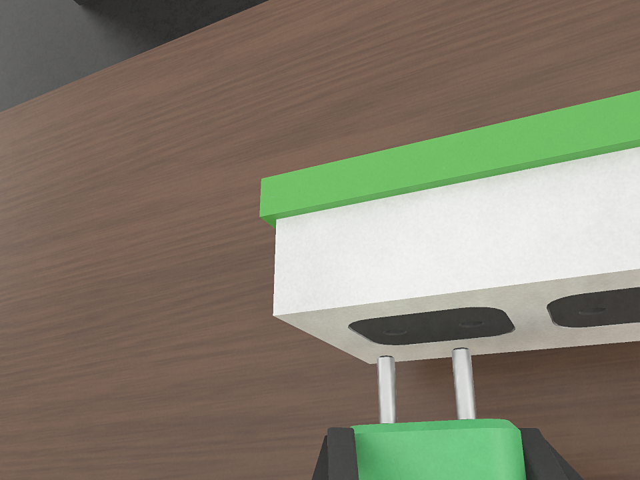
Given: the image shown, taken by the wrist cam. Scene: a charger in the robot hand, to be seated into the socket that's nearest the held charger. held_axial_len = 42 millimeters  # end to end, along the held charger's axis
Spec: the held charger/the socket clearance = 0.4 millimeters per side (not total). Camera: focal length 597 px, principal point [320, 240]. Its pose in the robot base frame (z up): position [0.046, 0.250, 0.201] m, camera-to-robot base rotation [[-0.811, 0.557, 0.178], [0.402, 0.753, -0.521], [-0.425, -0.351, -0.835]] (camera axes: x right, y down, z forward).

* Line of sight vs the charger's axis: 78 degrees
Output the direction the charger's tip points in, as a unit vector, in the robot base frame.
[-0.45, -0.89, 0.01]
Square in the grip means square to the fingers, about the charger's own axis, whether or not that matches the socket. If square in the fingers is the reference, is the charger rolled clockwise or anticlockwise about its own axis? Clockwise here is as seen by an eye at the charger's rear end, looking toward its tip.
Anticlockwise
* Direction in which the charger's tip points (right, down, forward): [0.00, -0.92, 0.38]
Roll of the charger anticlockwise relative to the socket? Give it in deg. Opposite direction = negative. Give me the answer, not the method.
4
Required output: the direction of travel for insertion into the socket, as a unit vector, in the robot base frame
[-0.45, -0.89, 0.00]
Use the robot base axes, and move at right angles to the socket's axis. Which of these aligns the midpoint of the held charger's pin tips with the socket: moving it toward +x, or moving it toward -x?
-x
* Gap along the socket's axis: 6 mm
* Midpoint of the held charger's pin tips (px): [422, 353]
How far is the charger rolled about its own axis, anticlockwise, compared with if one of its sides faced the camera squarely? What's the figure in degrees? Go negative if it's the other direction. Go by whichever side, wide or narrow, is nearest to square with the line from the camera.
19
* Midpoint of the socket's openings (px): [432, 328]
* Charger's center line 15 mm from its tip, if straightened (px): [426, 417]
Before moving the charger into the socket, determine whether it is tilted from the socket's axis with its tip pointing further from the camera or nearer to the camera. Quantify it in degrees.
0 degrees
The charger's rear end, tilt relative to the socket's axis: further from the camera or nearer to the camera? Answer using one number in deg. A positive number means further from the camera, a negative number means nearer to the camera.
0
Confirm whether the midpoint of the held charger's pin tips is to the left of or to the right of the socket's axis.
Left
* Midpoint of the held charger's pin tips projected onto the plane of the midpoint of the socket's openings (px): [420, 329]
